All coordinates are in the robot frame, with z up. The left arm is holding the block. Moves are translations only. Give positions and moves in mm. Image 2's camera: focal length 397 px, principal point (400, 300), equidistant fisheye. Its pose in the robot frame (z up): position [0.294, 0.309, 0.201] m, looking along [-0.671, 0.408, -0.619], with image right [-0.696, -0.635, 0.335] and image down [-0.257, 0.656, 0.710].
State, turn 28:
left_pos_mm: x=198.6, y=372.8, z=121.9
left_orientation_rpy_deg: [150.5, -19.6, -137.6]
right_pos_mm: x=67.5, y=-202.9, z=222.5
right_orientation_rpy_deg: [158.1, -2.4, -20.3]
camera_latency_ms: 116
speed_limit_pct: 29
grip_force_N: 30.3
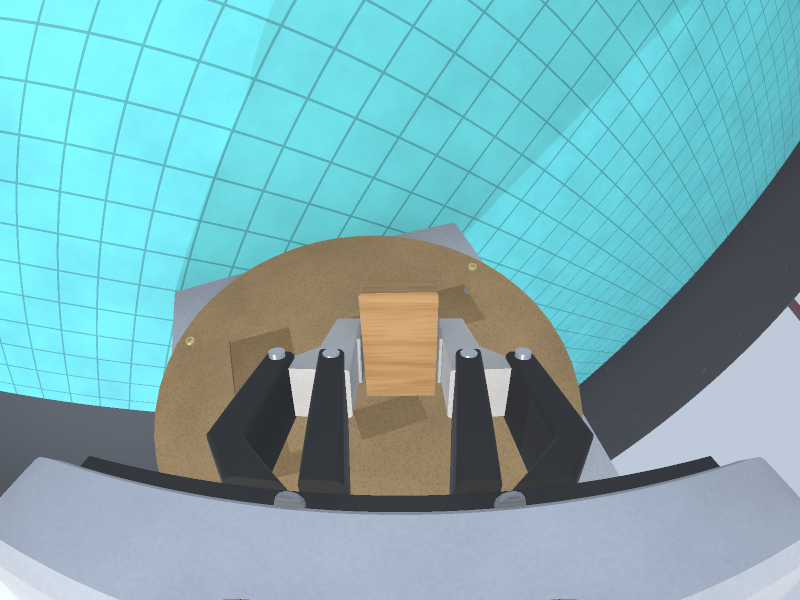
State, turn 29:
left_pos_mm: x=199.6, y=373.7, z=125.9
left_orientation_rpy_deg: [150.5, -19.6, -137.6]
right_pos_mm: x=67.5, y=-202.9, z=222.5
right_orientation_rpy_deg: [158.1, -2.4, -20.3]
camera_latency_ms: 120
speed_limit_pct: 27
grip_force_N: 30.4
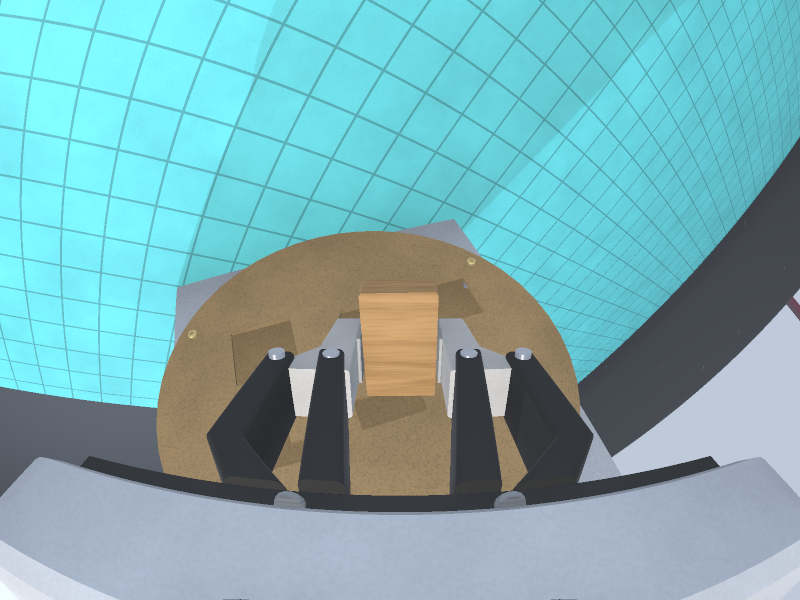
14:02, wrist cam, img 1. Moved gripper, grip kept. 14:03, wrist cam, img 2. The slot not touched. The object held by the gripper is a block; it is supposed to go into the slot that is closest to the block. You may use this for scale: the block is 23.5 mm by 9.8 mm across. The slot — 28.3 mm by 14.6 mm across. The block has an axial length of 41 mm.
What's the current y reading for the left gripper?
373.7 mm
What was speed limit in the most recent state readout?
27%
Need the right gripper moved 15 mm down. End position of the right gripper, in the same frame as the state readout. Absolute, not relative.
x=67.5, y=-202.9, z=207.5
